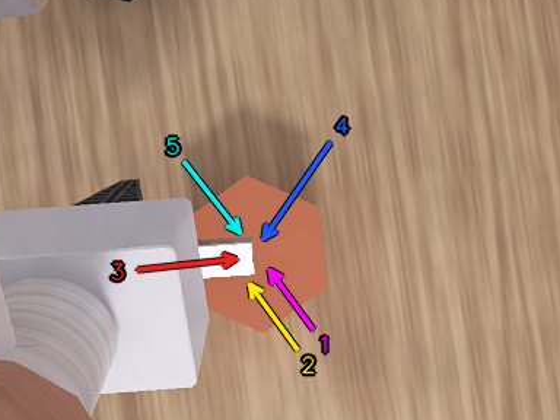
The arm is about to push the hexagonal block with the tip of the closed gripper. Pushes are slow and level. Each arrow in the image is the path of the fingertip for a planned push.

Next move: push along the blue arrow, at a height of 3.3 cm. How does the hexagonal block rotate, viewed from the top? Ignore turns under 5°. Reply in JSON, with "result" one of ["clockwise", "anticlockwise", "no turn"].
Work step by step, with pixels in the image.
The push goes from [329, 143] to [264, 238].
In the image, it goes mostly down.
The center of mass is at [257, 254].
The push's line passes through the center of mass.
Pushing down, through the center of mass, slides it with almost no turn.
Answer: {"result": "no turn"}
